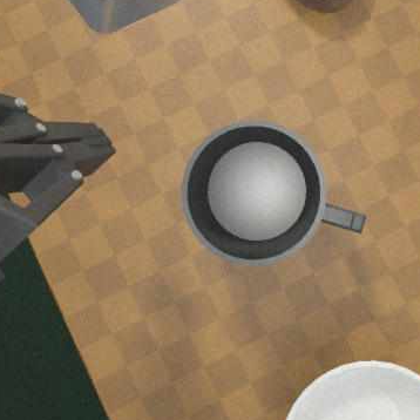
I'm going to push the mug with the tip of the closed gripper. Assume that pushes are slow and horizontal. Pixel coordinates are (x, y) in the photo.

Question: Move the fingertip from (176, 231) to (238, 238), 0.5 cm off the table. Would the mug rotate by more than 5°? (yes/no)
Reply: yes
